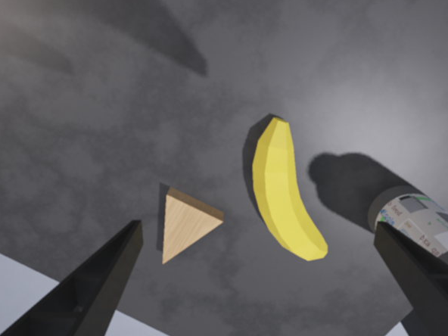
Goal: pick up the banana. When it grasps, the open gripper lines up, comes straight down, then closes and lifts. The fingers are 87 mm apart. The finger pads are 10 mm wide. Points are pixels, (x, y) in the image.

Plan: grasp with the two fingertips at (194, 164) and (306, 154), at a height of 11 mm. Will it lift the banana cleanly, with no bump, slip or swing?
Yes.
